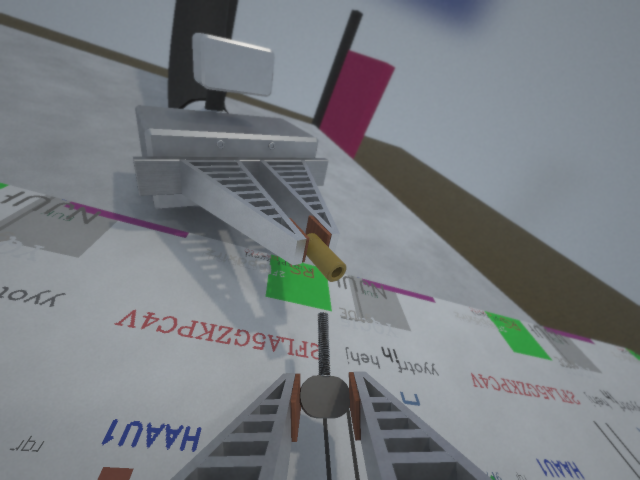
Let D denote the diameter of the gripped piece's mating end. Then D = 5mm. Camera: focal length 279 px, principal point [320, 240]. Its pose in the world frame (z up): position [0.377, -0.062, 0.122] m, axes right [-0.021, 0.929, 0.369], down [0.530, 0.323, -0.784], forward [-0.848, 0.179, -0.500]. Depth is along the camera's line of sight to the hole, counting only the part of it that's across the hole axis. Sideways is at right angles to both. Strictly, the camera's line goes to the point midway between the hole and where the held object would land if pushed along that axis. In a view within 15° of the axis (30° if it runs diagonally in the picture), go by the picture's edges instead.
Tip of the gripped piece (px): [323, 314]
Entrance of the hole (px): [337, 273]
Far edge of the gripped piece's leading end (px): [324, 316]
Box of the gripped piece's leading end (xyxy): [317, 311, 328, 316]
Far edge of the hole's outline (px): [339, 276]
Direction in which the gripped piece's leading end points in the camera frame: [-0.02, -0.77, 0.64]
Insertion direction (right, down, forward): [-0.53, -0.54, 0.66]
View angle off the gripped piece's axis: 65°
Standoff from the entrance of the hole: 1.4 mm
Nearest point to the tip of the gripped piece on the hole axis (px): [339, 275]
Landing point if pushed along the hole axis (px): [321, 311]
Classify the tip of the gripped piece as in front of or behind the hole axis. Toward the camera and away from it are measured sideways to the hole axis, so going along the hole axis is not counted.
Behind
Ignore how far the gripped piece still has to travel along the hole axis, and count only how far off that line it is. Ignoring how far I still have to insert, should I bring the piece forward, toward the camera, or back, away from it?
I should bring it forward.
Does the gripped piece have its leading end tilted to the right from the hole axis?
Yes
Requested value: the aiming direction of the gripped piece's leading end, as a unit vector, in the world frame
[-0.95, -0.15, 0.28]
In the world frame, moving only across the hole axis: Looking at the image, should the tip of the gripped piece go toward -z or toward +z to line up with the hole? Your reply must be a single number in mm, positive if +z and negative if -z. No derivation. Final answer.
22.3
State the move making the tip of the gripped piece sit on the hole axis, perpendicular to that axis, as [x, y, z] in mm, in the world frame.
[-1.6, -1.7, 22.3]
